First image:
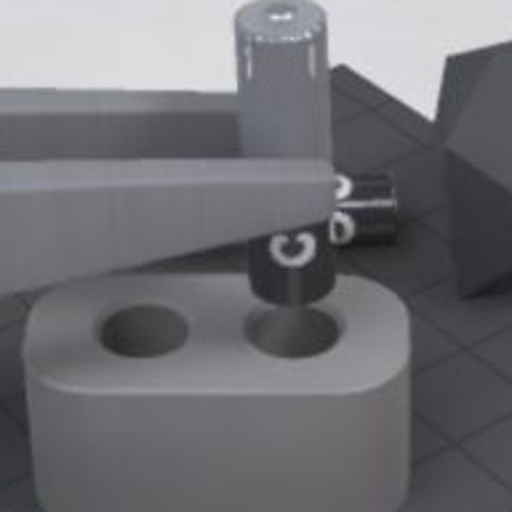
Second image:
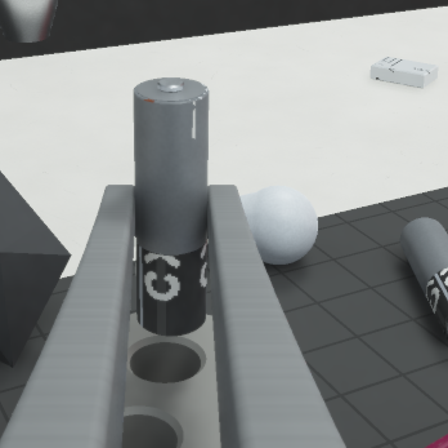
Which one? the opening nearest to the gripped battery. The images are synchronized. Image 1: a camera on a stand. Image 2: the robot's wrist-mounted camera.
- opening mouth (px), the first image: (294, 326)
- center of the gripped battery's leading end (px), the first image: (292, 282)
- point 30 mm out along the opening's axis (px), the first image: (291, 175)
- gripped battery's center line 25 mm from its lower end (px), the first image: (286, 154)
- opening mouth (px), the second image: (165, 358)
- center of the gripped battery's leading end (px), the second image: (171, 317)
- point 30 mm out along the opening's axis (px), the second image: (164, 229)
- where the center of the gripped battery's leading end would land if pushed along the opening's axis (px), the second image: (171, 359)
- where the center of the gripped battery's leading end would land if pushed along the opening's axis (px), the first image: (293, 331)
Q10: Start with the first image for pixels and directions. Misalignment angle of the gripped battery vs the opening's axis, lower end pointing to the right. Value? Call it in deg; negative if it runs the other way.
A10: 1
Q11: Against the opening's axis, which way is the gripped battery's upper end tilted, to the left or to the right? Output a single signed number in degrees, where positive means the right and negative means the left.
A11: -1
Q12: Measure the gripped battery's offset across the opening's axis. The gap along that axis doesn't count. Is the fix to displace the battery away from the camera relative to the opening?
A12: Yes
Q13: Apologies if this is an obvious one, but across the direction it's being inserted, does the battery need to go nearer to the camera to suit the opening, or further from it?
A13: further
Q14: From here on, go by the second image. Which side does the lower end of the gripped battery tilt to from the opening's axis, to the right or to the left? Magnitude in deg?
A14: 0°
